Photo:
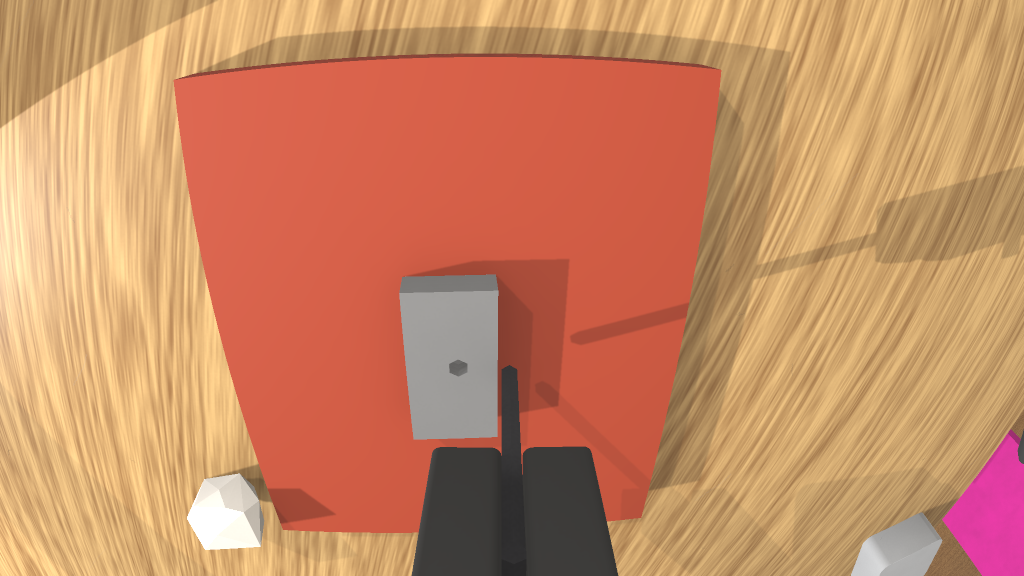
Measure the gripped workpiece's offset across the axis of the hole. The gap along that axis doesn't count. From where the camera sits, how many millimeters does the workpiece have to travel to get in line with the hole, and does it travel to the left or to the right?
12.4 mm, to the left
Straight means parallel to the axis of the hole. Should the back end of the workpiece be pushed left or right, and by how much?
Right, 4°
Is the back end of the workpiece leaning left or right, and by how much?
Left, 4°
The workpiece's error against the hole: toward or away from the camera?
Away
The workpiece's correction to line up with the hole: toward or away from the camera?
Toward
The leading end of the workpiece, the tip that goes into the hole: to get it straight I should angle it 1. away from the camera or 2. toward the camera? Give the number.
2
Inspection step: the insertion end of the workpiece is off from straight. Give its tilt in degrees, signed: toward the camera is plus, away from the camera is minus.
-7°
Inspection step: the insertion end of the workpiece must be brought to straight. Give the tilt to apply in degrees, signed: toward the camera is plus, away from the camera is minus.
7°
